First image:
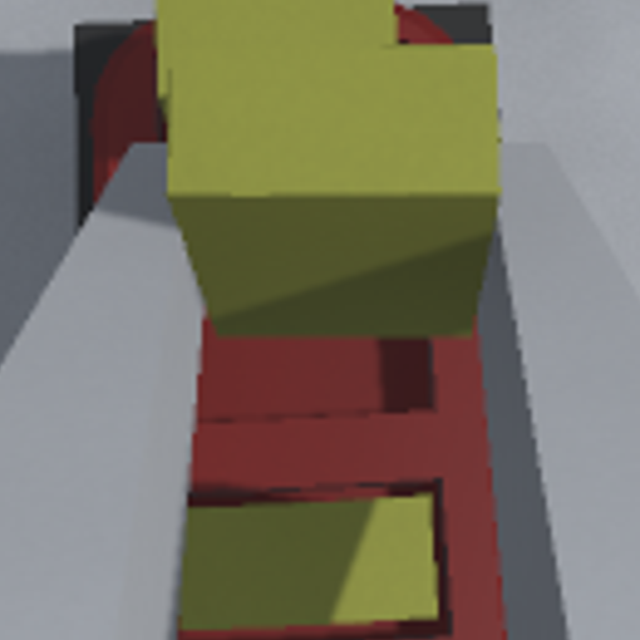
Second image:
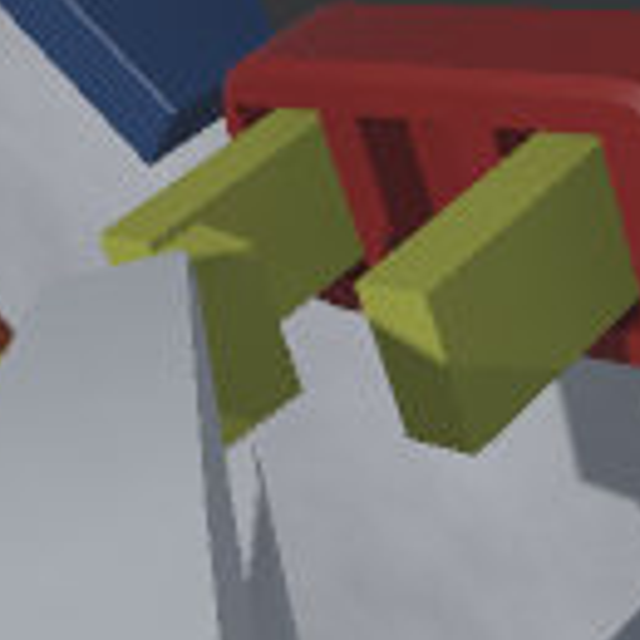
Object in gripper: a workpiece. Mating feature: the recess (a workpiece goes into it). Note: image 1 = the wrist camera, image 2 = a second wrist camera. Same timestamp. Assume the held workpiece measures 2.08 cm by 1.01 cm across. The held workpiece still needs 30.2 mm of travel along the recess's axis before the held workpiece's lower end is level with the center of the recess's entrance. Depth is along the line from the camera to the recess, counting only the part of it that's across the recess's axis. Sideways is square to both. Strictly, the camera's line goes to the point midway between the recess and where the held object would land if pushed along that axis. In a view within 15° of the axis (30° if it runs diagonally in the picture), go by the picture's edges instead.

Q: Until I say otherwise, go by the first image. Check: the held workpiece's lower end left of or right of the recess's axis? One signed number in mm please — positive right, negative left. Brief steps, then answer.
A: Tip at (344, 279), recess at (297, 339)
Gap along the axis ≈ 30.2 mm
Pushed straight in, it lands at (343, 329)
Its miss has a component of 46.1 px right
Scale that way ≈ 10.1 px/mm
Offset = 46.1 / 10.1 = 4.6 mm
Answer: 4.6
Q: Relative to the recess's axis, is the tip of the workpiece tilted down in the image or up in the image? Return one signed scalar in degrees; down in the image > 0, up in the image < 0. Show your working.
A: Tip at (344, 279)
30 mm back along its center line: (335, 158)
If it were straight, that would be at (345, 203)
The difference has a component of 45.2 px up in the image
At about 14.59 px/mm, that's 45.2 / 14.59 = 3.1 mm
Its back end leans asin(3.1 / 30) = 6° that way, so its tip points down in the image
Answer: 6
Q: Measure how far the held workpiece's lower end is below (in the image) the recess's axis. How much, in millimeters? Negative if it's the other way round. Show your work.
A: Tip at (344, 279), recess at (297, 339)
Gap along the axis ≈ 30.2 mm
Pushed straight in, it lands at (343, 329)
Its miss has a component of 10.4 px up in the image
Scale that way ≈ 9.91 px/mm
Offset = 10.4 / 9.91 = 1.0 mm
Answer: -1.0
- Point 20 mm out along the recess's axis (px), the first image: (292, 309)
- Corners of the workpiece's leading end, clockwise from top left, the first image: (220, 221), (468, 219), (471, 336), (217, 338)
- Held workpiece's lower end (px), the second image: (251, 307)
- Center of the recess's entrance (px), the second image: (429, 211)
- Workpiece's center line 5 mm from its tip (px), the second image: (218, 330)
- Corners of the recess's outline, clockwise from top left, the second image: (353, 114), (447, 122), (503, 308), (411, 292)
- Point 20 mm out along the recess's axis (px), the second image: (325, 296)
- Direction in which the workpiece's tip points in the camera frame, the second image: [0.75, -0.47, 0.46]
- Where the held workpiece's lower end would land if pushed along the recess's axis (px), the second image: (414, 179)
